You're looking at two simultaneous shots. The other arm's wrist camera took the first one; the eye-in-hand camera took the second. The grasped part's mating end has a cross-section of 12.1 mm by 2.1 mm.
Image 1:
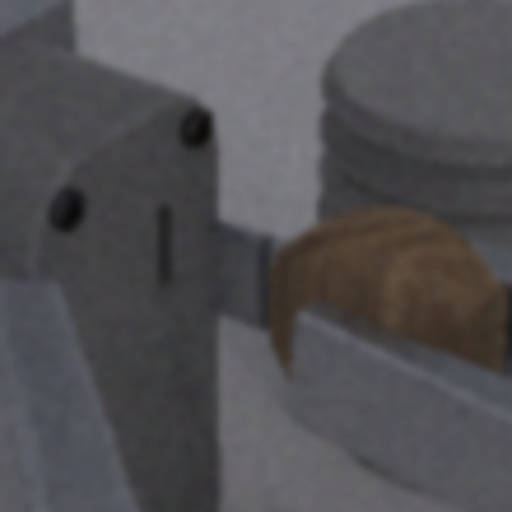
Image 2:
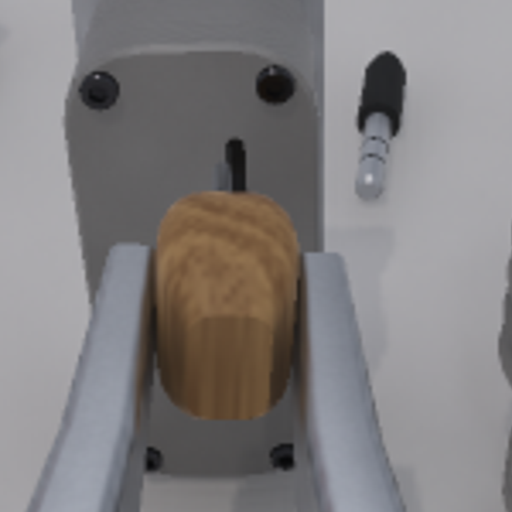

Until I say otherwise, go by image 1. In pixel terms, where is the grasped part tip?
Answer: (212, 265)
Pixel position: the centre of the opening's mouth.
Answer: (164, 248)
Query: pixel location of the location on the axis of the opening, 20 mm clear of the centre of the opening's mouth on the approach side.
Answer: (303, 308)
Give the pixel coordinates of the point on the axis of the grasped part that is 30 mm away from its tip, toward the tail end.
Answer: (448, 343)
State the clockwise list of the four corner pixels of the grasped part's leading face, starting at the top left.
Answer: (206, 225), (217, 218), (217, 304), (207, 311)
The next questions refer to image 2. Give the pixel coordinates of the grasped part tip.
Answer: (221, 201)
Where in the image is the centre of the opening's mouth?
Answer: (236, 178)
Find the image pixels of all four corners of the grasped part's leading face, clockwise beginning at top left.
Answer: (214, 162), (230, 162), (227, 239), (211, 239)
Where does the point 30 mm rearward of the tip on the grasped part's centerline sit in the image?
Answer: (227, 345)
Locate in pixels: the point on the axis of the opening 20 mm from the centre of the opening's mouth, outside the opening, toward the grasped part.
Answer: (233, 268)
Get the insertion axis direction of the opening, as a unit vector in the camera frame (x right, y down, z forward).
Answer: [-0.04, -0.59, 0.81]
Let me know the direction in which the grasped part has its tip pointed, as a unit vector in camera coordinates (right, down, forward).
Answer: [-0.10, -0.54, 0.83]
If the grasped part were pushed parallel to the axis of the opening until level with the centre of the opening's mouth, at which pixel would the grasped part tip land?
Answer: (223, 166)
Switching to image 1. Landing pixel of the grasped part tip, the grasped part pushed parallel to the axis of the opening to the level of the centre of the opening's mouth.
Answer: (155, 240)
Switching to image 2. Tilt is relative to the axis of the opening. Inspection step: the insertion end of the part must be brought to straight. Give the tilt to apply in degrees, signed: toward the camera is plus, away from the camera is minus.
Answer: 3°
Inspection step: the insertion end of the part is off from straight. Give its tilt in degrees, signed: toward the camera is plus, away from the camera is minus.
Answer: -3°
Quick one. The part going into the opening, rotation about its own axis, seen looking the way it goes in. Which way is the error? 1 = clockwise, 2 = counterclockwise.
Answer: 1
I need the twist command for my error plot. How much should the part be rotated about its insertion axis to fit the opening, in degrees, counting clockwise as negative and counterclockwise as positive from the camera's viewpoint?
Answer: 5°
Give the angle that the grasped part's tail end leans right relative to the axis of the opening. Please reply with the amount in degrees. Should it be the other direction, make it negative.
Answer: +3
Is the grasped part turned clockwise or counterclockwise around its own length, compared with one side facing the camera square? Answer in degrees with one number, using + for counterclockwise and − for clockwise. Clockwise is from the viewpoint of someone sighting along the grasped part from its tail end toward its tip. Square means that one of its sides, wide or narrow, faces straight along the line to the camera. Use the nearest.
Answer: -4
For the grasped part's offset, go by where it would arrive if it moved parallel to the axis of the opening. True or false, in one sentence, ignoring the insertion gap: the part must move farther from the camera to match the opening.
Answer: True, it must move farther from the camera.
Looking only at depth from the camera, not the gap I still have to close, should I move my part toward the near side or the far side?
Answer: Toward the far side.
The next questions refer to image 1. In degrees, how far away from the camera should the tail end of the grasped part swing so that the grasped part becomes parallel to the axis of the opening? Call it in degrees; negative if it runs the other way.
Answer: 0
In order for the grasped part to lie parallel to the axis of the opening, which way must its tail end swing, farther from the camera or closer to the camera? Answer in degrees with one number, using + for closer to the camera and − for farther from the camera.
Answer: 0
